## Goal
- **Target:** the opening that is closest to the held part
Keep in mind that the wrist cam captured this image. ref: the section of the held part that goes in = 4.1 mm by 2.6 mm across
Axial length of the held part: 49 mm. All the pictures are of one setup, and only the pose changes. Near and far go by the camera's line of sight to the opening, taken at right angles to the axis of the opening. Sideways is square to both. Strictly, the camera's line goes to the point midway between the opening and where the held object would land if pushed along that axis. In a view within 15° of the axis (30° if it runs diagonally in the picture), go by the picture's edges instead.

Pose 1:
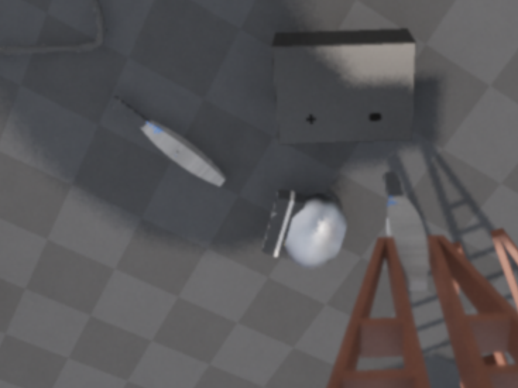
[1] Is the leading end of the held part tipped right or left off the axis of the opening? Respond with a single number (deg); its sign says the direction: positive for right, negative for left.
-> 0

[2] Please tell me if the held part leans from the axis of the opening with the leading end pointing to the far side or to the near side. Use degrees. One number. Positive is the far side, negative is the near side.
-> 0

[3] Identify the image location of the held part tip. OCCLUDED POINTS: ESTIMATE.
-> (390, 176)

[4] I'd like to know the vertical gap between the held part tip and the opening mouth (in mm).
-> 45.4 mm

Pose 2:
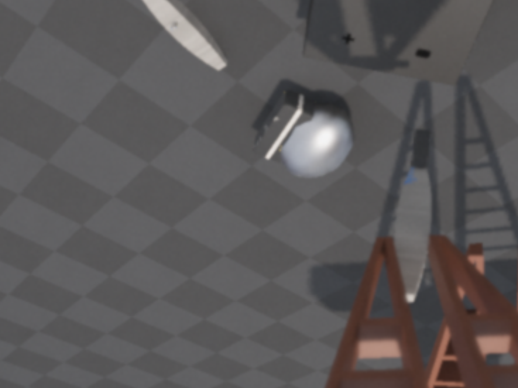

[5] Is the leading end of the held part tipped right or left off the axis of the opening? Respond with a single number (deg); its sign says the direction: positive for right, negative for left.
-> 7

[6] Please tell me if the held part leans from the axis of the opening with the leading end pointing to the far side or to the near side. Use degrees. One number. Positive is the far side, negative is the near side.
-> 2

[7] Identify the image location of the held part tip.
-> (422, 133)

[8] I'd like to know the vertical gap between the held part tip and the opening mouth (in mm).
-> 28.8 mm

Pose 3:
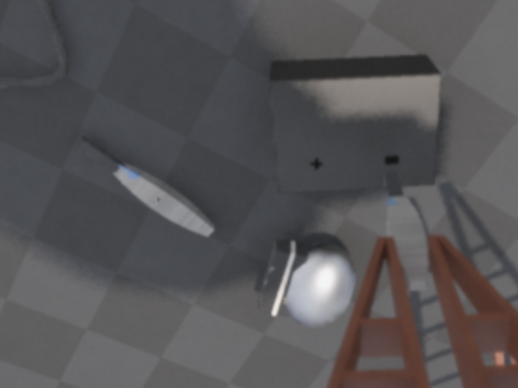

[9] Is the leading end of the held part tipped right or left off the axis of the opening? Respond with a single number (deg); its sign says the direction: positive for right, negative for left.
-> 2

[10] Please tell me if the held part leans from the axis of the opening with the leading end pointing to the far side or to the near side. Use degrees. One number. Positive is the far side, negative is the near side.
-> 1

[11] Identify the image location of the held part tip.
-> (390, 176)

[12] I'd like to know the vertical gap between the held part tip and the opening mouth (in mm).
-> 11.1 mm

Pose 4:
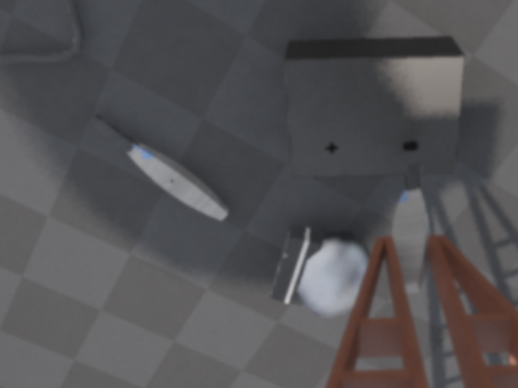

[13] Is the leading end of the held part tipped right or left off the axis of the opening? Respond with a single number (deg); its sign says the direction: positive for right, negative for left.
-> 8

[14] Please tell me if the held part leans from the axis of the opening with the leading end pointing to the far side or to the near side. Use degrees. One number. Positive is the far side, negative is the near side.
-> -1

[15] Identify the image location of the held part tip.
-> (413, 166)

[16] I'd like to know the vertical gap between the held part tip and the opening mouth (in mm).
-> 6.5 mm

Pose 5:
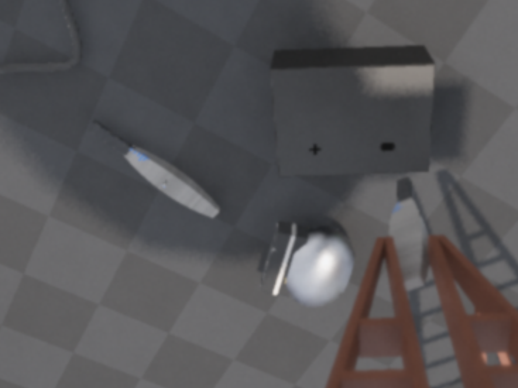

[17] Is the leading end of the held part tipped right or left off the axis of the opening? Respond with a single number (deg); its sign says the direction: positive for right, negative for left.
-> 4

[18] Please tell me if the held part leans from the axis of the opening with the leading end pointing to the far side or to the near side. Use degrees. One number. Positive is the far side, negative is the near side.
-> 5

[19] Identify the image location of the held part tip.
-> (403, 182)

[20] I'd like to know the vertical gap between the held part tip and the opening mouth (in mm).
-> 19.5 mm

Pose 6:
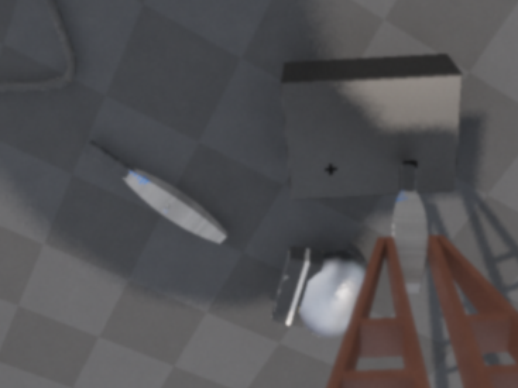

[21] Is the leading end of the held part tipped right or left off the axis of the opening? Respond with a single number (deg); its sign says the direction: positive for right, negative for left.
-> 8

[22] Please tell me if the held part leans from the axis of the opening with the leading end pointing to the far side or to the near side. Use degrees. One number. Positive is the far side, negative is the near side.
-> -1

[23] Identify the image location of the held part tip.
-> (407, 168)

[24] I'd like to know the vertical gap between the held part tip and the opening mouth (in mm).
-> 3.0 mm

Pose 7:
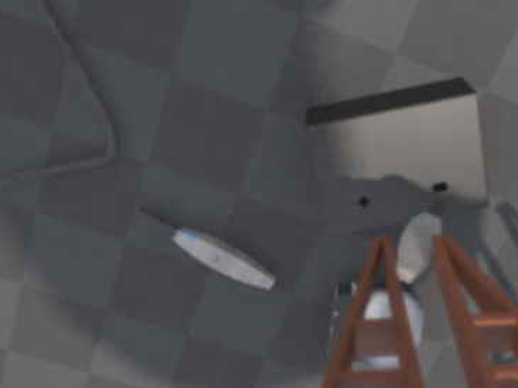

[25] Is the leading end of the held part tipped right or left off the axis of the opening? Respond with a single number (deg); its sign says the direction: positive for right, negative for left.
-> 13

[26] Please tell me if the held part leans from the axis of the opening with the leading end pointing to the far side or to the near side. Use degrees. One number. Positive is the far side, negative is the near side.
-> 14

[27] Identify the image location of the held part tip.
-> (438, 204)

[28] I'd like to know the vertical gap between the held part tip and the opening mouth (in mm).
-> 6.1 mm
